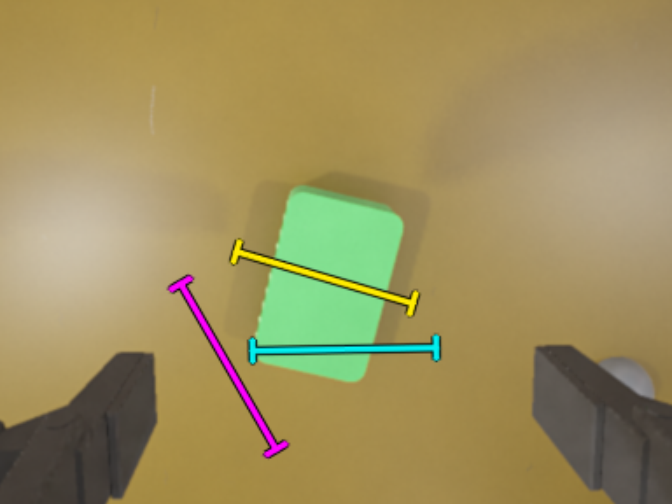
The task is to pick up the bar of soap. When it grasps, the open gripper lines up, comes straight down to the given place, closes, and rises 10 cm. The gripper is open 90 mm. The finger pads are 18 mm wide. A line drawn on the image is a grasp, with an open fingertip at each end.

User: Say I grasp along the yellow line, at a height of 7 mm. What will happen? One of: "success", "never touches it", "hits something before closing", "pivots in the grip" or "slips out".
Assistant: success
